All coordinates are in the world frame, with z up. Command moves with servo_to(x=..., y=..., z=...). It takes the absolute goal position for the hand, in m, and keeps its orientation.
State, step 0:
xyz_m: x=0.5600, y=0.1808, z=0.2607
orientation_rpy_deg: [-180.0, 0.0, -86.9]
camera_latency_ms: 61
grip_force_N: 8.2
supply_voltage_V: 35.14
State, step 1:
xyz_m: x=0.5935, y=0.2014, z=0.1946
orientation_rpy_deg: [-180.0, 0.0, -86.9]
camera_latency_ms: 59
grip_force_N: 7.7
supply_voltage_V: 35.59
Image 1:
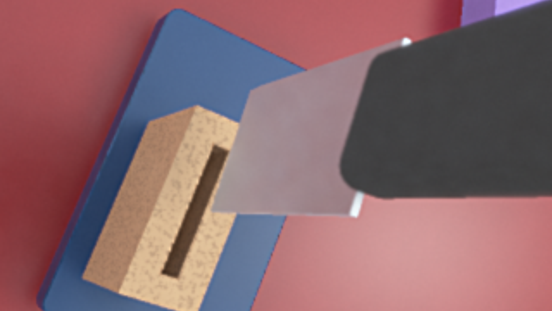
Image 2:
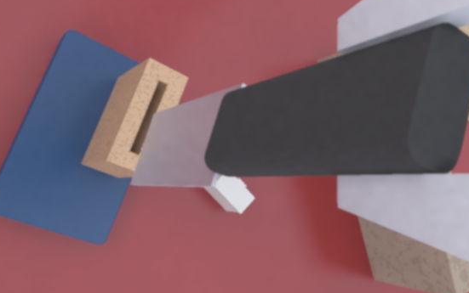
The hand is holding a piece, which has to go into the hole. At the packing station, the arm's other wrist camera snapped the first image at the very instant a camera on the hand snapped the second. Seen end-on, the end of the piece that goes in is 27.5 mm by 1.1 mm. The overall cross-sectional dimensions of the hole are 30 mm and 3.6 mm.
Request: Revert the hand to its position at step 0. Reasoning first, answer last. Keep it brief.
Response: Now at x=0.5935, y=0.2014, z=0.1946
Move by x=-0.0335, y=-0.0206, z=0.0661
x: 0.5935 - 0.0335 = 0.5600
y: 0.2014 - 0.0206 = 0.1808
z: 0.1946 + 0.0661 = 0.2607
Answer: servo_to(x=0.5600, y=0.1808, z=0.2607)
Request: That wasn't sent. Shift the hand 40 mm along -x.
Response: servo_to(x=0.5535, y=0.2014, z=0.1946)
